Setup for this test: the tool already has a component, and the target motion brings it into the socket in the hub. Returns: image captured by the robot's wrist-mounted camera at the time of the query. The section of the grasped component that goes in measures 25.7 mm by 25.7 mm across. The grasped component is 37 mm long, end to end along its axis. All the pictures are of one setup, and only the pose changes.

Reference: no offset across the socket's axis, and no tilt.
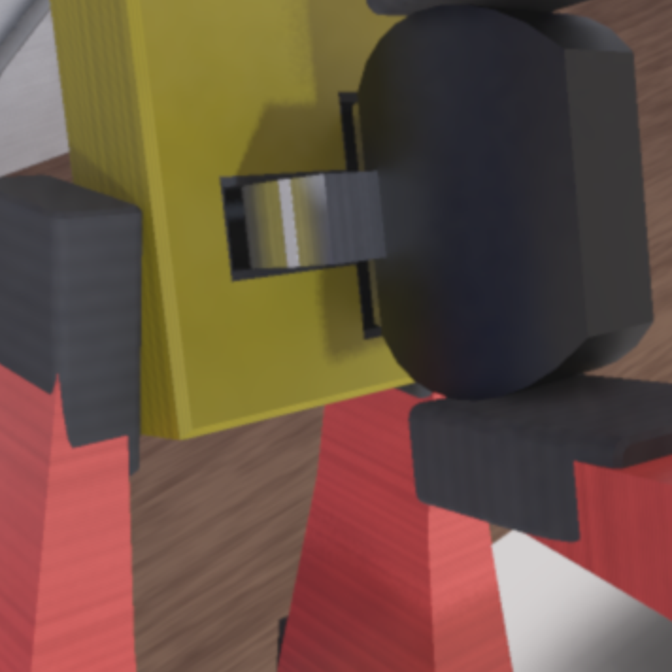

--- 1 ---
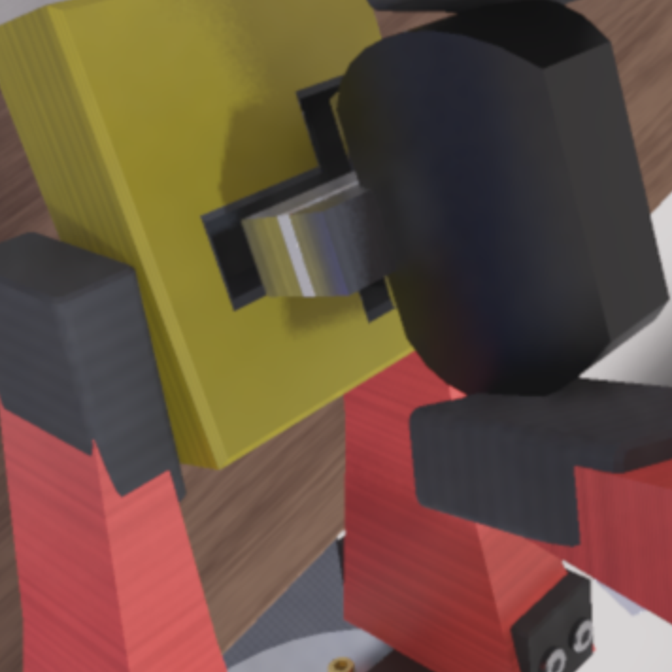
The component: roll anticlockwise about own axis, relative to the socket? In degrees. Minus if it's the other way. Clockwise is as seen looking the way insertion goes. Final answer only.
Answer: 0.0
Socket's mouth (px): [313, 220]
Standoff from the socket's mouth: 4.1 mm

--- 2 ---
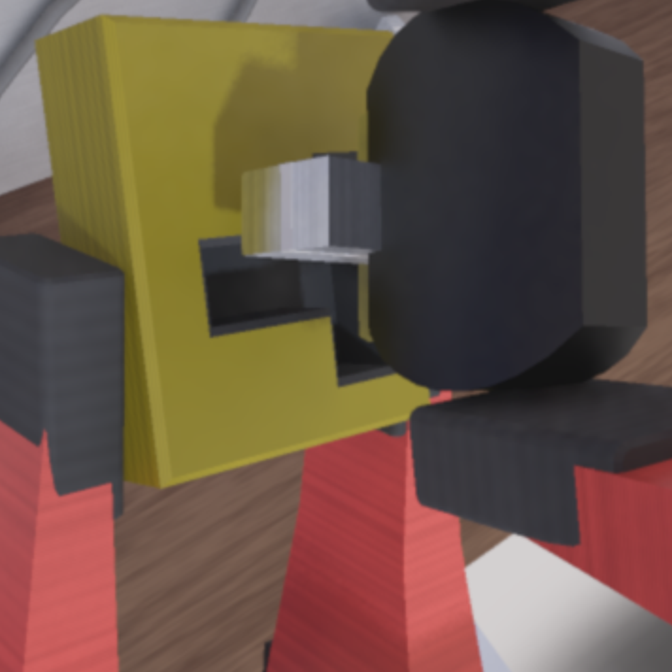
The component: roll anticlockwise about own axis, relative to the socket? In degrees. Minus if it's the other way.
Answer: -8.7
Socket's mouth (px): [305, 274]
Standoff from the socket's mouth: 8.4 mm

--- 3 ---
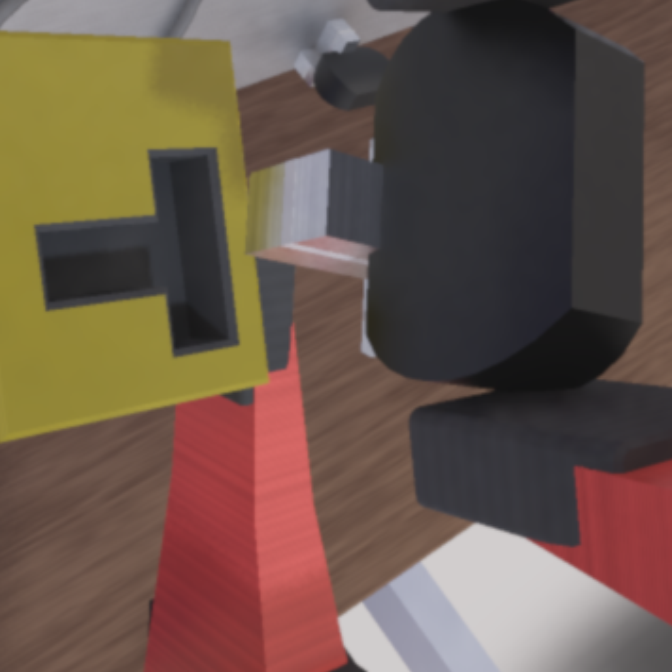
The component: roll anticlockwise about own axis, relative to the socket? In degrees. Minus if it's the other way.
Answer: -15.5
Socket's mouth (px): [140, 257]
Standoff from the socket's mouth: 37.0 mm

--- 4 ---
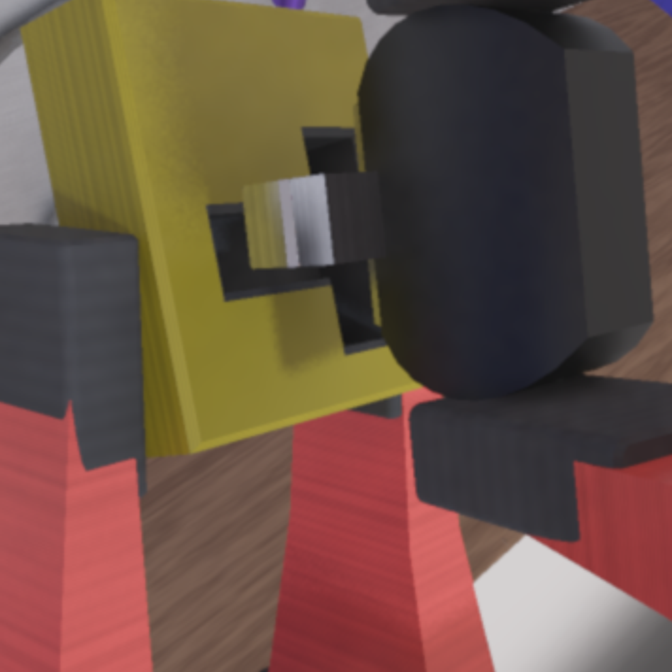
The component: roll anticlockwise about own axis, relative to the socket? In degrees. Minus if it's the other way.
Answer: 0.0
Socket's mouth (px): [305, 243]
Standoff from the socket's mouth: 9.3 mm
